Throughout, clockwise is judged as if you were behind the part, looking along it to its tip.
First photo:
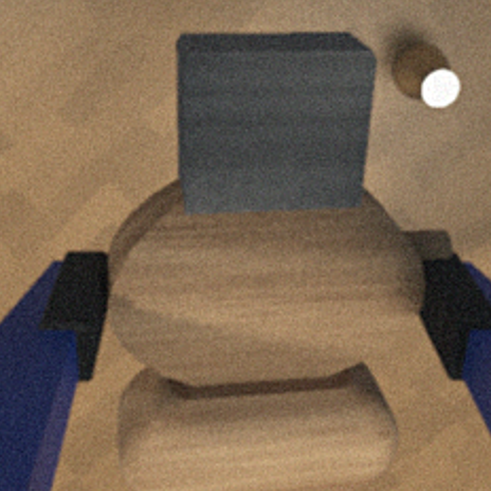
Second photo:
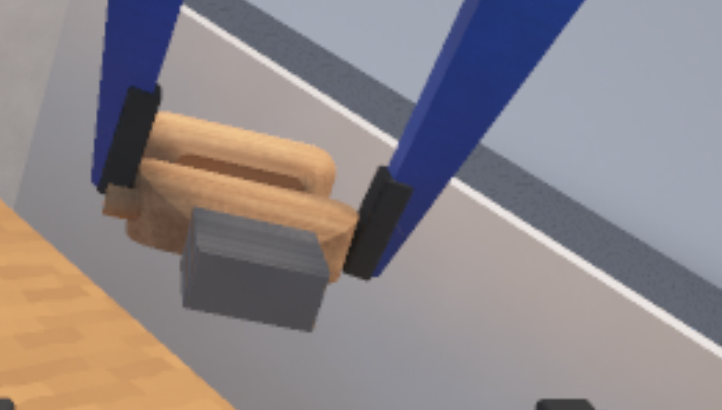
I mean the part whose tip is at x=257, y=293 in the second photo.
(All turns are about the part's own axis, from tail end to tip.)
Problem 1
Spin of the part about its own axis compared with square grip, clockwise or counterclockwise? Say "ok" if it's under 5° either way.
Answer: Clockwise
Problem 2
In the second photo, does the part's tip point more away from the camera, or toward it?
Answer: Toward
